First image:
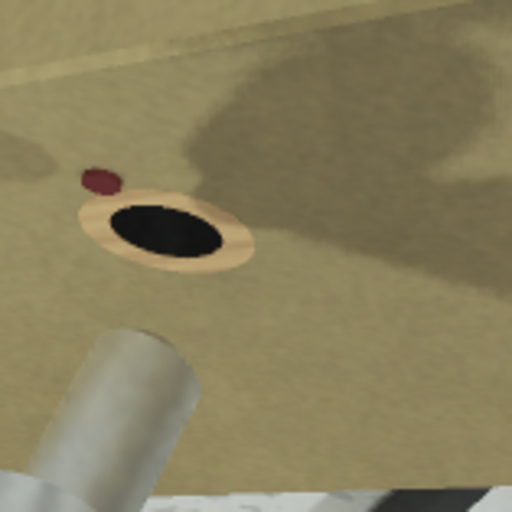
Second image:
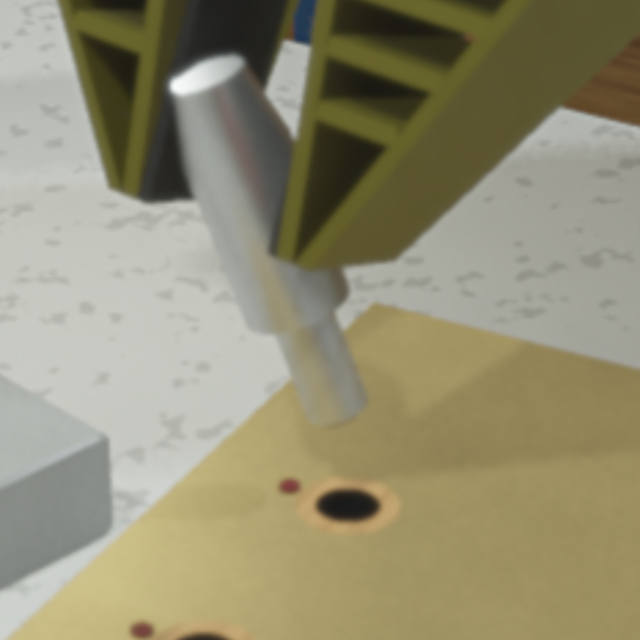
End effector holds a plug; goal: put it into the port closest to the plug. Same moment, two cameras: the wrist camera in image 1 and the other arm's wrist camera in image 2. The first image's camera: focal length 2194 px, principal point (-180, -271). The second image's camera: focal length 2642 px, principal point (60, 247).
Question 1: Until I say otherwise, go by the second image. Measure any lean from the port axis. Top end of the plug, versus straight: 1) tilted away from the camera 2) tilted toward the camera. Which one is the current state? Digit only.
1

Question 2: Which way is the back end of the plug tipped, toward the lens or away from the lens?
Away from the lens

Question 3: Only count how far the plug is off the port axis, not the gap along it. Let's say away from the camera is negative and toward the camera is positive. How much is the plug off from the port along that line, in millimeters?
-2.3 mm

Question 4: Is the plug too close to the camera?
No.

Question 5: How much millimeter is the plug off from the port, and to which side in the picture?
0.6 mm to the left

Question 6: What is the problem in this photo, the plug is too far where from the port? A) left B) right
A

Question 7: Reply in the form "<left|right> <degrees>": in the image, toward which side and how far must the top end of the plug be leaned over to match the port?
right 19.3

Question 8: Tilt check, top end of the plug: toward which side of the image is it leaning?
Left
